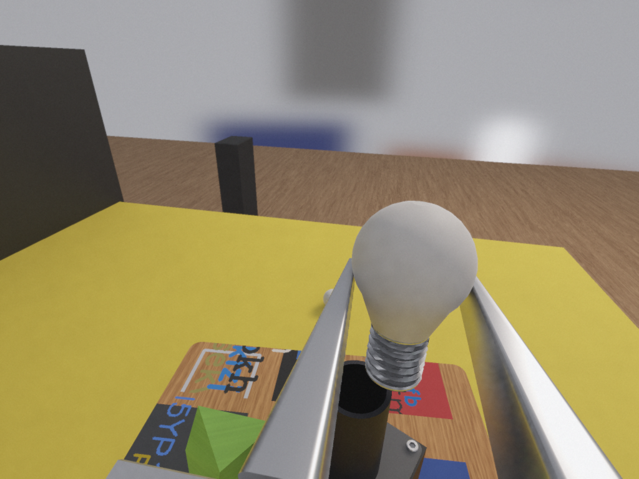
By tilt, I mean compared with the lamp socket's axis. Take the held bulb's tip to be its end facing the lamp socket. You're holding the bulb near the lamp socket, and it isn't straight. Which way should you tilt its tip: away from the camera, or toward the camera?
away

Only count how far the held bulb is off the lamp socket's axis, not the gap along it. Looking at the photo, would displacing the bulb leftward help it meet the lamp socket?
Yes
